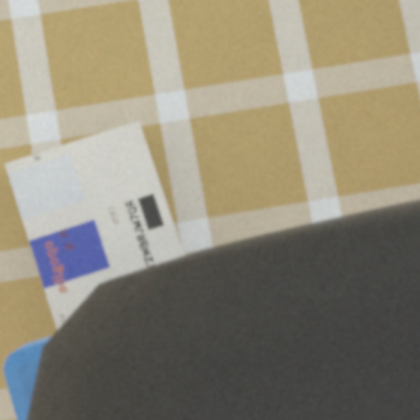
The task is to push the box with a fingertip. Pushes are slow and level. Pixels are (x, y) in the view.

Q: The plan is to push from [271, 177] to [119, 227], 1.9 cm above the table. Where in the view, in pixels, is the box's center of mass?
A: [101, 234]

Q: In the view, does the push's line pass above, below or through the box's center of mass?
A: Through it

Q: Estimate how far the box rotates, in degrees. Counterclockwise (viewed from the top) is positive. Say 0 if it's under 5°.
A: 0
